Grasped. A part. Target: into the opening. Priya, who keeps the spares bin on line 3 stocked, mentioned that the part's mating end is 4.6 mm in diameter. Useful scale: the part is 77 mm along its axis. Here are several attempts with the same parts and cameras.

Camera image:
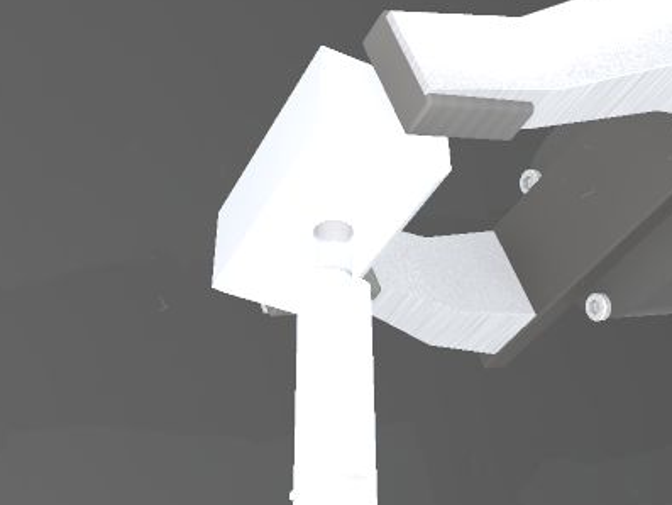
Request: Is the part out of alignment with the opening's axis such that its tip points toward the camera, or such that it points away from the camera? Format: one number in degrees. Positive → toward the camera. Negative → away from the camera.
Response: 1
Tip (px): (334, 252)
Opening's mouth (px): (333, 233)
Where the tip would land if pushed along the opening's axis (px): (334, 242)

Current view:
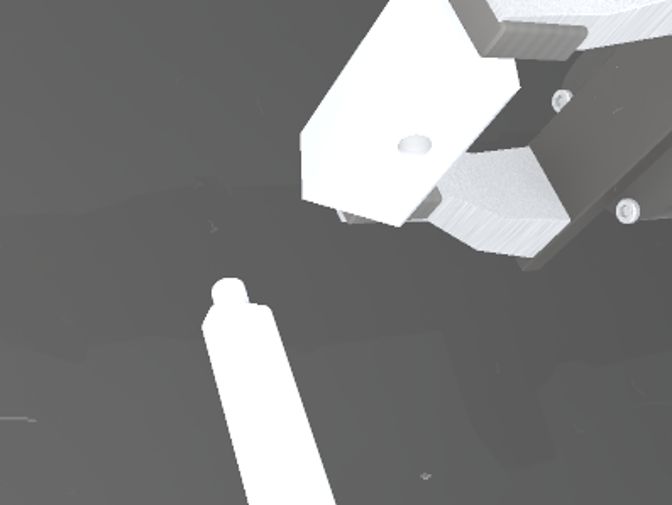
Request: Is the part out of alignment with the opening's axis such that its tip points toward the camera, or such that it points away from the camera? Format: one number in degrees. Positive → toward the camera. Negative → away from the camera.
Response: -9
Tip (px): (227, 289)
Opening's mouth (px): (414, 147)
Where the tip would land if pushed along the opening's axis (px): (230, 146)

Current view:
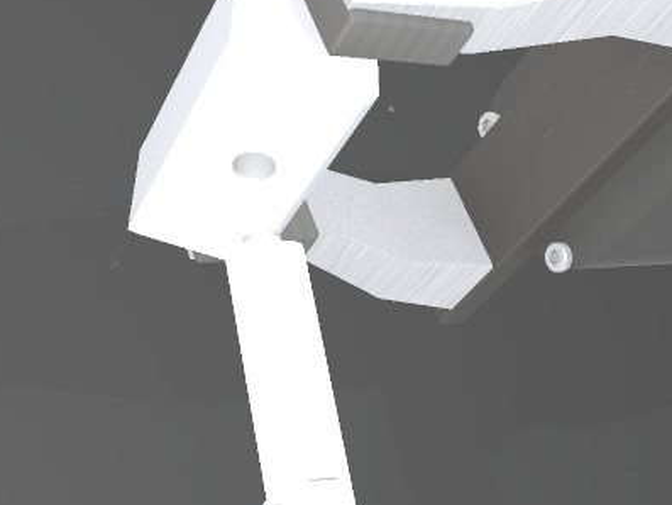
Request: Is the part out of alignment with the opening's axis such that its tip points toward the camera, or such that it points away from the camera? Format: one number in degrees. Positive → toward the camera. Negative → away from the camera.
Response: 15
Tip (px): (255, 208)
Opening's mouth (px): (253, 168)
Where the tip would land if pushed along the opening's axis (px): (257, 187)

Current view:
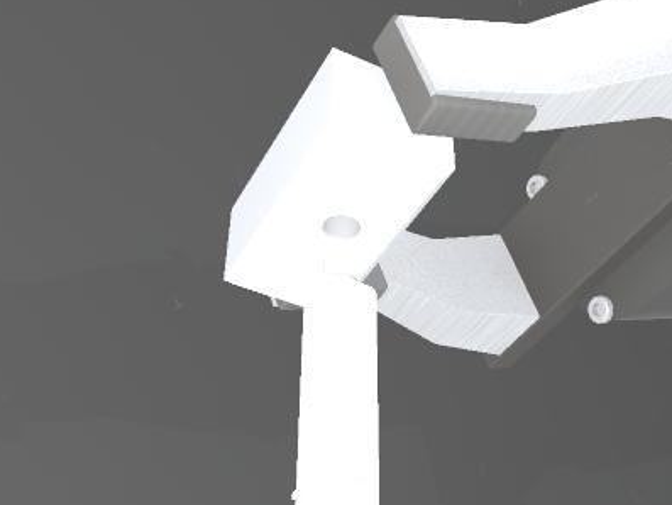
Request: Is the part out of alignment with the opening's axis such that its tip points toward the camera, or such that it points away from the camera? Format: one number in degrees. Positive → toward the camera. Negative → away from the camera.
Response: 0
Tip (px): (340, 259)
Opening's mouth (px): (341, 229)
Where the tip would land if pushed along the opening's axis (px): (341, 228)

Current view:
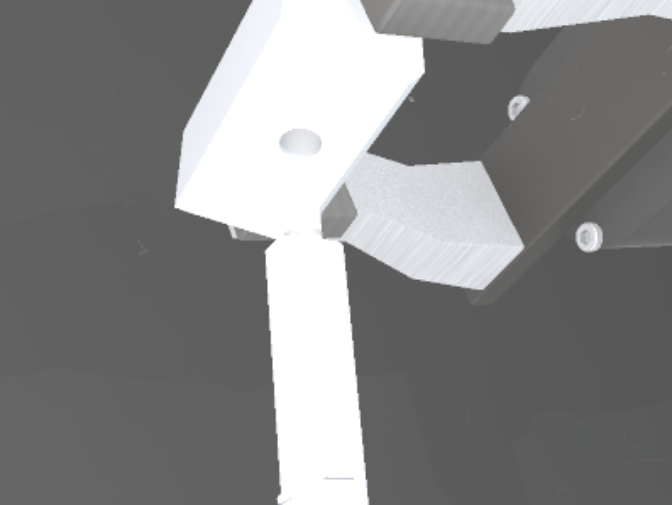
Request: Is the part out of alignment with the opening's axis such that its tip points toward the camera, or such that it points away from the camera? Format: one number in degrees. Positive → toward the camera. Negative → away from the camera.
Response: 15
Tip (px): (300, 205)
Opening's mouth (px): (300, 144)
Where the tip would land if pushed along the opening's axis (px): (301, 163)

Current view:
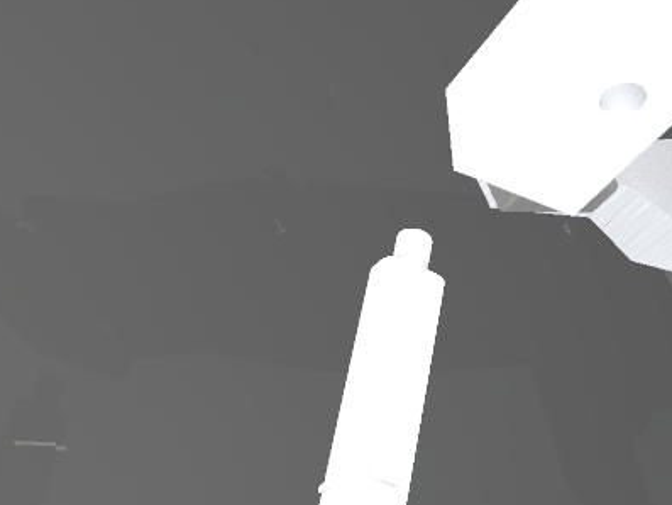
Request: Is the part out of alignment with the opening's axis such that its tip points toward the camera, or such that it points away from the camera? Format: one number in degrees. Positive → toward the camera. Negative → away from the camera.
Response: 3
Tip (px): (414, 238)
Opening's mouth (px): (623, 101)
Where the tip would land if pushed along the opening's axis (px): (414, 234)

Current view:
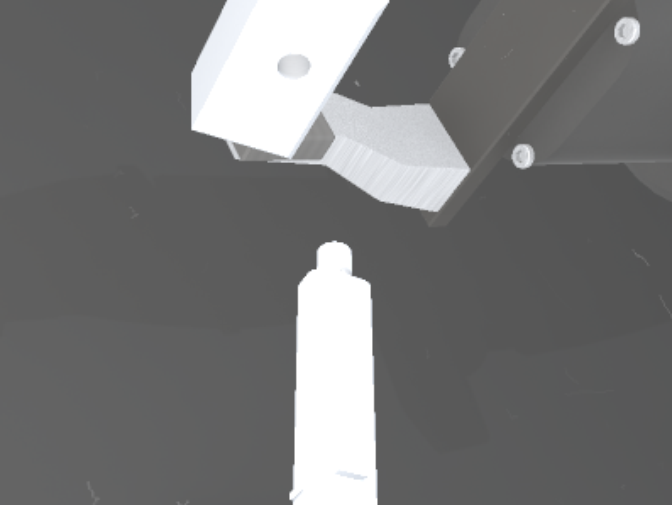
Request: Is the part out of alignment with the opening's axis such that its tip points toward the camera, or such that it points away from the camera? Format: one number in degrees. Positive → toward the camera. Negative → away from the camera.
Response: 1
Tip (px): (334, 252)
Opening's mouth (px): (293, 67)
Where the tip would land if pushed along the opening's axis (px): (311, 61)

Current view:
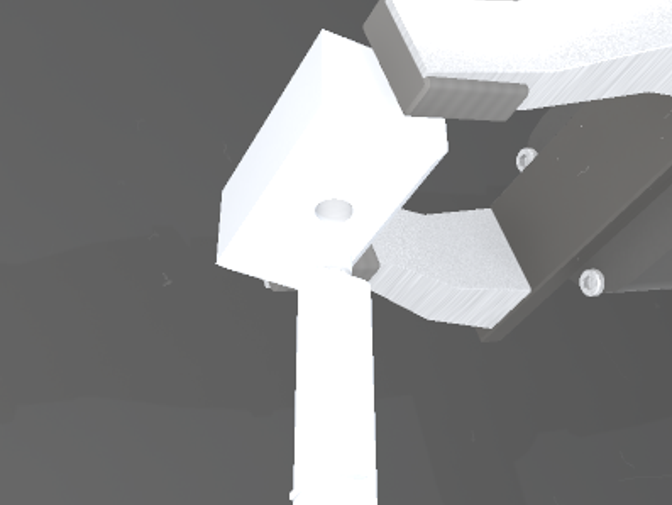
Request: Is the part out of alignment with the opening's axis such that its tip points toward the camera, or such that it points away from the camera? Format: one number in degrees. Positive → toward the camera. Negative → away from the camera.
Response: 0
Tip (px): (334, 252)
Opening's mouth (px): (334, 212)
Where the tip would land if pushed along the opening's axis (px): (334, 212)
